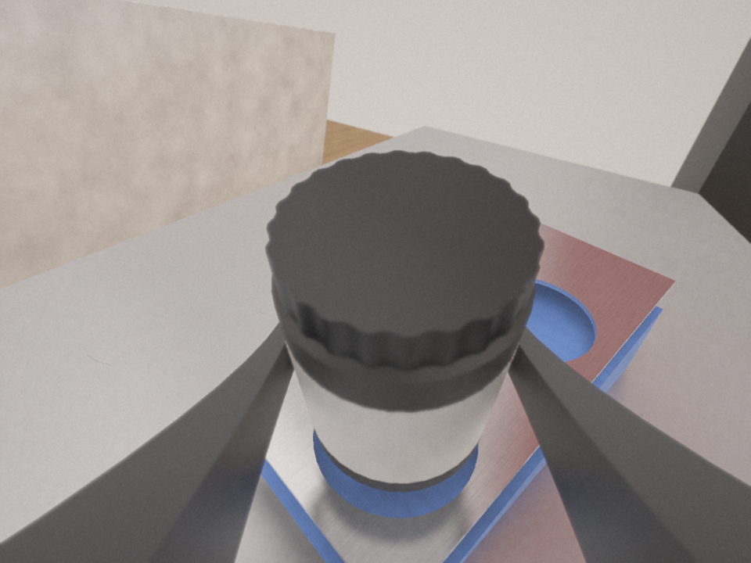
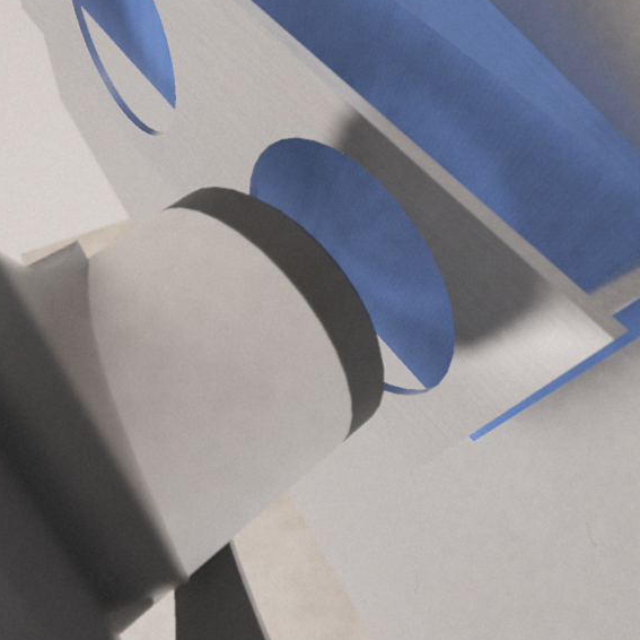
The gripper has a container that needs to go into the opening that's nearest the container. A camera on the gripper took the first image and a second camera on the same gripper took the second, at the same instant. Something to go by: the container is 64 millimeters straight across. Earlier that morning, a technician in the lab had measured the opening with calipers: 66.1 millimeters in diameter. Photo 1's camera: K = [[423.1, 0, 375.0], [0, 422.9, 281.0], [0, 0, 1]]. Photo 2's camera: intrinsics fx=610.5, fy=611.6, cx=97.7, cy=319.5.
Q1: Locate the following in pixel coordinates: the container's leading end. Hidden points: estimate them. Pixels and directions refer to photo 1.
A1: (397, 402)
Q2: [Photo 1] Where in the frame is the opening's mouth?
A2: (395, 431)
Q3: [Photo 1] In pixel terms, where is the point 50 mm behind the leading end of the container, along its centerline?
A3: (399, 324)
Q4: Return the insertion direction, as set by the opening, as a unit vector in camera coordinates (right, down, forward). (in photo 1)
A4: [-0.01, 0.78, 0.63]
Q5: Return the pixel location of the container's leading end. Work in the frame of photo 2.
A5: (268, 307)
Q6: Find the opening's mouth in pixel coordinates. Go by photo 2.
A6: (334, 271)
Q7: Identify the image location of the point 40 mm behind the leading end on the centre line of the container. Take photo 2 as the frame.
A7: (133, 408)
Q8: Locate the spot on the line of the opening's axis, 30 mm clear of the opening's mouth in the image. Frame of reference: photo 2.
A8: (227, 333)
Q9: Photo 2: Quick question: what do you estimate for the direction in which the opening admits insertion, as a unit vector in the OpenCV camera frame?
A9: [0.87, -0.48, 0.14]
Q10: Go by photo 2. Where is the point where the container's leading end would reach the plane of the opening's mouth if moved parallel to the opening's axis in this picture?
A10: (332, 270)
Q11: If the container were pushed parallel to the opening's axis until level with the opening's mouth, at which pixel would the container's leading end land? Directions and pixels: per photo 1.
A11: (395, 429)
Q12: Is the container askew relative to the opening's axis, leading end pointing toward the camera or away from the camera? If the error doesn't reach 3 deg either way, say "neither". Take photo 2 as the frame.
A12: Away
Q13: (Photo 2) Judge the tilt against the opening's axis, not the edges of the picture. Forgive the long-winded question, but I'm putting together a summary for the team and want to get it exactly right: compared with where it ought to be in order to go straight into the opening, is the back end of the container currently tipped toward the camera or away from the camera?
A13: Toward
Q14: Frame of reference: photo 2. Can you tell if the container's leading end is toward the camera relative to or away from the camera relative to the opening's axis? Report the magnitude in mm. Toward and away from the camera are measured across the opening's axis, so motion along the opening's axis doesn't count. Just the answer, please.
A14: Away, 0.6 mm
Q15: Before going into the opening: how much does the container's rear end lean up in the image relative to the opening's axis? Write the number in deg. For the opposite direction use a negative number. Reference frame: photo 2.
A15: -5.8
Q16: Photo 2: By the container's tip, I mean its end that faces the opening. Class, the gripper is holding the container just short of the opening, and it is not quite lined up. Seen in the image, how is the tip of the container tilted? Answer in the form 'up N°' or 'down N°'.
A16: up 5.8°
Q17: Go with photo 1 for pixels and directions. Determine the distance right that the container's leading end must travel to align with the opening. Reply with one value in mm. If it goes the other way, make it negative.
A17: 0.1
